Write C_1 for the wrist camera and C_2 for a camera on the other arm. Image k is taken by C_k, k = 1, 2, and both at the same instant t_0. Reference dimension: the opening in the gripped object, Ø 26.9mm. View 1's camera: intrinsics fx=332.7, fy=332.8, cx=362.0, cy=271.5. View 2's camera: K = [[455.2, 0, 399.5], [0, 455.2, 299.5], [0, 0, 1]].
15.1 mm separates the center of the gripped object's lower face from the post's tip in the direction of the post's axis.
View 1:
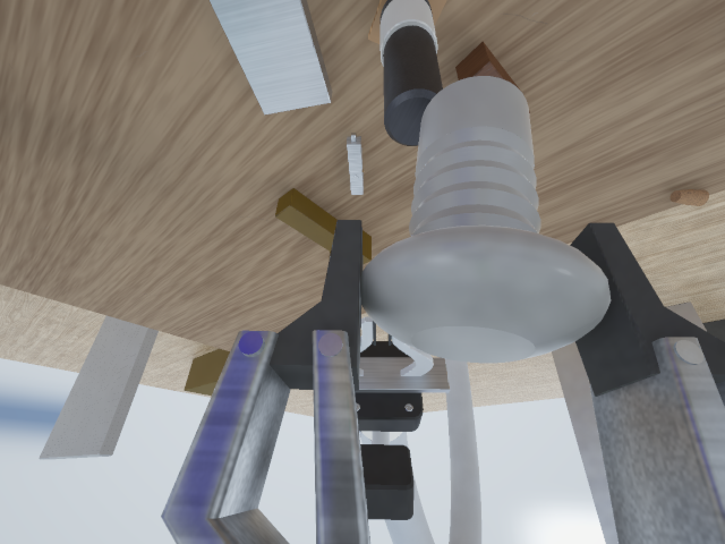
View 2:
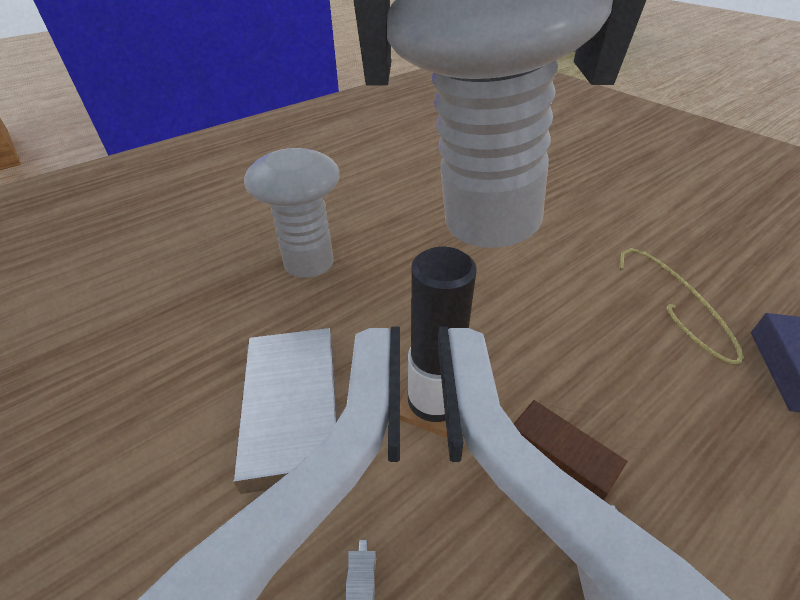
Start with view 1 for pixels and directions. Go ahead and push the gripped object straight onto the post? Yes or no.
No. Swing the gripped object's rear end 9 degrees to the right, pivoting on its leading end. Shift the gripped object 20 mm to the left and 3 mm away from the viewer. Then push it straight on.
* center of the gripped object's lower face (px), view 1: (472,125)
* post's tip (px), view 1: (415,122)
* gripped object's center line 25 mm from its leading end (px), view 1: (471,179)
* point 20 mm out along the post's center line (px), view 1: (418,156)
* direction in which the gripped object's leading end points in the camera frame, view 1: [0.16, -0.87, 0.46]
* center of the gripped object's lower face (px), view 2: (493,216)
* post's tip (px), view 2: (444,263)
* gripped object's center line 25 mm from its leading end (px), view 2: (493,155)
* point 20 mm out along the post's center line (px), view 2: (447,218)
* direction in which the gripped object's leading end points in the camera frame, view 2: [0.15, 0.67, 0.73]
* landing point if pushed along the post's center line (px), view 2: (488,248)
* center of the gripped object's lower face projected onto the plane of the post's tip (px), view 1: (466,100)
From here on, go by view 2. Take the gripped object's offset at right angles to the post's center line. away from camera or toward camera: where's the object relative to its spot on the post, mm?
away from camera, 12 mm
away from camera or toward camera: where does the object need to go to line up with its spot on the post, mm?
toward camera, 12 mm
